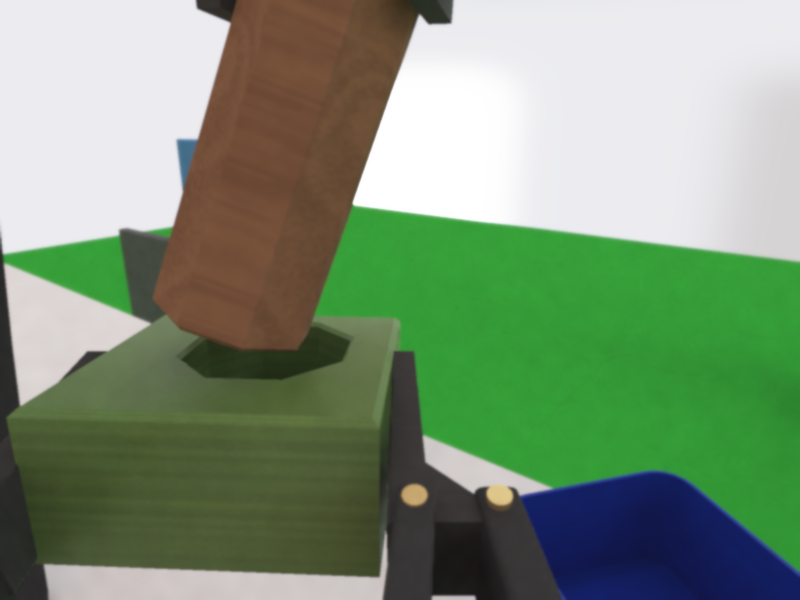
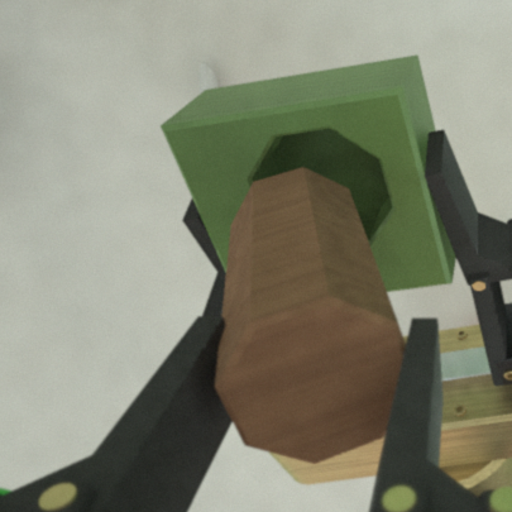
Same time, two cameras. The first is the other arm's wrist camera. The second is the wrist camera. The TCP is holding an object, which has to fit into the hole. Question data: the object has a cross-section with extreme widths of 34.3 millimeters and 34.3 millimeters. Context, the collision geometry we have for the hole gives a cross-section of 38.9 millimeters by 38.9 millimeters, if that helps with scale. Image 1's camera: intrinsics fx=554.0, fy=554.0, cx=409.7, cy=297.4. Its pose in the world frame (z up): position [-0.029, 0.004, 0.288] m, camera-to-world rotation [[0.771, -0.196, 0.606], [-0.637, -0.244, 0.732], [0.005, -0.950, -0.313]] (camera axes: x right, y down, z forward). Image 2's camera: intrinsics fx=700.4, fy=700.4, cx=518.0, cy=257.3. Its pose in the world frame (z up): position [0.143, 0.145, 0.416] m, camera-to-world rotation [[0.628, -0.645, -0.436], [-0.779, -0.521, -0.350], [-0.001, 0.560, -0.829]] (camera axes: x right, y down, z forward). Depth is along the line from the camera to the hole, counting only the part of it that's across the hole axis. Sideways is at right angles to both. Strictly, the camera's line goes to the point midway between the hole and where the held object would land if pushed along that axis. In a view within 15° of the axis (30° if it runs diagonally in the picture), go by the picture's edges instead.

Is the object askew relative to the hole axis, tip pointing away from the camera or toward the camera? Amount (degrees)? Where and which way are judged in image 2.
Away, 16 degrees
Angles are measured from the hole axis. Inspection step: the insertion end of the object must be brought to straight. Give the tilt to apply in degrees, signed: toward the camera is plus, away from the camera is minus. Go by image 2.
16°
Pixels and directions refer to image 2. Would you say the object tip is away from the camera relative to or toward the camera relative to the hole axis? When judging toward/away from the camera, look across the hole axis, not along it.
Away
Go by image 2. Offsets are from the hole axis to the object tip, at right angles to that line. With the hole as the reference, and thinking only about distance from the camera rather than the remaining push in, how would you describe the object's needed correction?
Closer to the camera
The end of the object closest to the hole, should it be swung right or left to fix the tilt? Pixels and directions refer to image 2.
It should be swung right.
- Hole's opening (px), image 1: (269, 346)
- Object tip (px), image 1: (233, 321)
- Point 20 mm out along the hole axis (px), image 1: (265, 269)
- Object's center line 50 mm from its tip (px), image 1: (298, 117)
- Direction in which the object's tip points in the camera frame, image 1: [-0.35, 0.91, 0.20]
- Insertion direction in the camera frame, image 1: [-0.01, 0.96, 0.26]
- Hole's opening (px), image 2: (322, 194)
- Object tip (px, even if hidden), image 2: (299, 226)
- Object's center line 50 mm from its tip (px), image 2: (309, 302)
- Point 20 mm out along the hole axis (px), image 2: (304, 226)
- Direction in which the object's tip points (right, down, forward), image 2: [-0.32, -0.39, 0.86]
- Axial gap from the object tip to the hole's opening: 8.2 mm
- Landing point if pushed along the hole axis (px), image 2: (306, 213)
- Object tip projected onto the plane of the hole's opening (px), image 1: (236, 353)
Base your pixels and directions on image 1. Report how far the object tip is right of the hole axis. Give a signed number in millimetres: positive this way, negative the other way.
-8.1
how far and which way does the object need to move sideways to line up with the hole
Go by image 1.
8.1 mm right
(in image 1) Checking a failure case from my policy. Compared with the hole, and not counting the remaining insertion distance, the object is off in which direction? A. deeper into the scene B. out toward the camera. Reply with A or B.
B
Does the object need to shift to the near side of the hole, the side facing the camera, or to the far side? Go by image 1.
far
